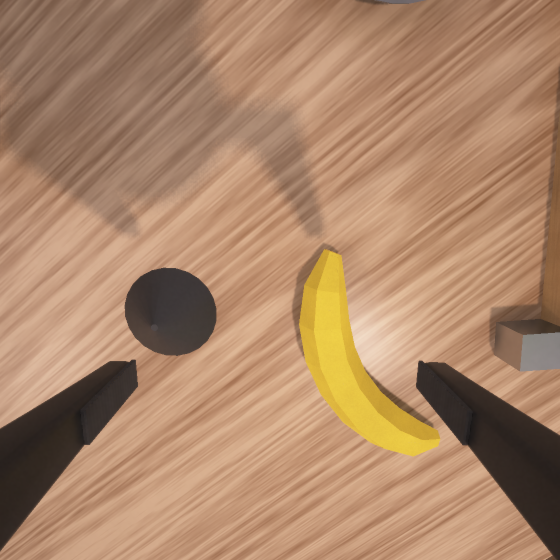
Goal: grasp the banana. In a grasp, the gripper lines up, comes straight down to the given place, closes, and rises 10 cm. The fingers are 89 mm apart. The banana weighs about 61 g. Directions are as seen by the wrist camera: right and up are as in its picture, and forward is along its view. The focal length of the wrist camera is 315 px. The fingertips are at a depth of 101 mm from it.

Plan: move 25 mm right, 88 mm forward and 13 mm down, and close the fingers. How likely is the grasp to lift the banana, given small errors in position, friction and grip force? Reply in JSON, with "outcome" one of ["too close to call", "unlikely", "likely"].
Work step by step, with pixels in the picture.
Open fingertips: (245, 351) and (394, 351)
Their height above the table: 6 mm
Way in: clear.
The fingers overlap it by 20 mm from their tips.
Width at the pads: 34 mm
Once gripped, the pads press on it about 10° from head-on.
Weight: about 61 g
Center of mass: (354, 375), 19 mm horizontally from the middle of where it's gripped
The pads can hold that.
Answer: {"outcome": "likely"}

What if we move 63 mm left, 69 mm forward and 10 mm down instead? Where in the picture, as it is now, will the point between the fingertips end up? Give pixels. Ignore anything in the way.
(161, 354)

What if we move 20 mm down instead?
(277, 437)

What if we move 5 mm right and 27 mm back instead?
(299, 407)

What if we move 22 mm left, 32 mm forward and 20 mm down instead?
(225, 398)
